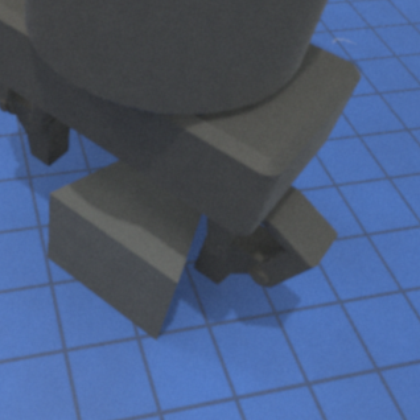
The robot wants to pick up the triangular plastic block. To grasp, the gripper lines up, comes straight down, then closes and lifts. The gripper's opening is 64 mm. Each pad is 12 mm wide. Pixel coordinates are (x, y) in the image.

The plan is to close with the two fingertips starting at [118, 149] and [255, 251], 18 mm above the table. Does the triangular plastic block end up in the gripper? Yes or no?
Yes
